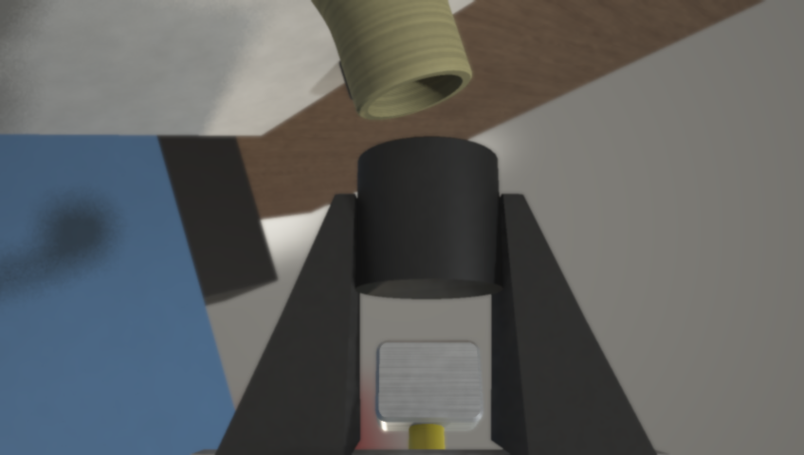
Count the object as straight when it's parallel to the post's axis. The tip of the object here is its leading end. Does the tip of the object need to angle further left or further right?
Further left

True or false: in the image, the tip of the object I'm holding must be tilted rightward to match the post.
False

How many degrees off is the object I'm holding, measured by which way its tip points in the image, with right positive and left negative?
16°

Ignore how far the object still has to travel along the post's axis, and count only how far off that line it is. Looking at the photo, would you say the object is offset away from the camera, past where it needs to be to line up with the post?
Yes

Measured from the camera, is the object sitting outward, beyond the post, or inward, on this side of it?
Outward

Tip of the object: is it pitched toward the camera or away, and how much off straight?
Away, 11°

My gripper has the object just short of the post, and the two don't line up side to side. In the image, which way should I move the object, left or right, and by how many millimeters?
Right, 1.7 mm
